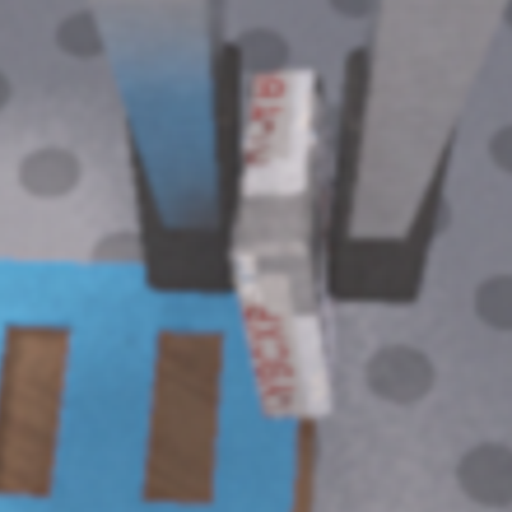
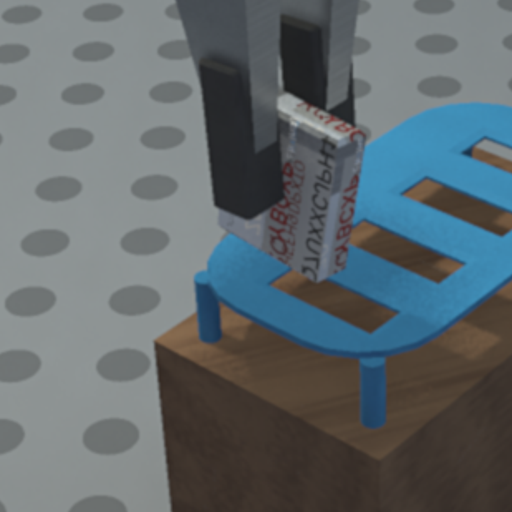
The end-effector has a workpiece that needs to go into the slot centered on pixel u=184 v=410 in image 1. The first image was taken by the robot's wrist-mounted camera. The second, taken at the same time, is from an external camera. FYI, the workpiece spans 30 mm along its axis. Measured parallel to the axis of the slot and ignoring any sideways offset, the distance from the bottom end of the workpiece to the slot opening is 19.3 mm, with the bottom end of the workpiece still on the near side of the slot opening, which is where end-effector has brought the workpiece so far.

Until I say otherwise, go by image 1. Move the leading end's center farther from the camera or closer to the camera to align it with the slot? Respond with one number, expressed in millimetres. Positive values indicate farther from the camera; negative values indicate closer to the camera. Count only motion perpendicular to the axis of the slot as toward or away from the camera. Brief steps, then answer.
Image 1: leading end at (304, 333), slot at (184, 410)
Image 2: leading end at (280, 250), slot at (332, 294)
Let g be the gap along the axis, d the offset away from image 1's camera, and s the offset to the right in image 1
s ≈ 15.6 mm
In image 1 it looks 8.4 mm out along the axis: 0.51 g + 0.86 d - 0.07 s = 8.4
In image 2 it looks 8.7 mm out along the axis: 0.81 g - 0.36 d - 0.46 s = 8.7
Solving: g = 19.4 mm, d = -0.5 mm
Final answer: 0.5
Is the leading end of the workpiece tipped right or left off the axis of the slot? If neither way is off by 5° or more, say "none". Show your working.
Leading end at (304, 333)
20 mm back along its center line: (286, 220)
If it were straight, that would be at (311, 231)
The difference has a component of 24.6 px left
At about 9.07 px/mm, that's 24.6 / 9.07 = 2.7 mm
Its top leans asin(2.7 / 20) = 8° that way, so its leading end points right
Final answer: right
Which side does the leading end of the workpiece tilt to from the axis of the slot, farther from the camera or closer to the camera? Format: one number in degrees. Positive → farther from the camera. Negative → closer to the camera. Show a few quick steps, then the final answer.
If it were straight, the workpiece would be seen about 34° from end-on
It's seen about 39° from end-on
Its top leans 39 - 34 = 5° farther from the camera, so its leading end points closer to the camera
Final answer: -5
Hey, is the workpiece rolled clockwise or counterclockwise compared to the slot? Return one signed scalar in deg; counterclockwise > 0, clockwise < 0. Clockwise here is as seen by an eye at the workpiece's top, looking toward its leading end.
-1
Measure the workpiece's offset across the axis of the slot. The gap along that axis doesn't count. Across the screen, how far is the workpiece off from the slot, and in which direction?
15.6 mm to the right
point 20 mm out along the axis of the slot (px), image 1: (178, 328)
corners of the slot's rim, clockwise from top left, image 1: (157, 324), (225, 327), (212, 502), (140, 499)
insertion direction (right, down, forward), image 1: [0.04, 0.41, 0.91]
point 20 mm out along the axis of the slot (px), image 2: (330, 210)
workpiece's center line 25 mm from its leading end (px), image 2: (295, 133)
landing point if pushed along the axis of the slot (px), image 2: (283, 331)
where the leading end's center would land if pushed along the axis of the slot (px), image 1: (298, 412)
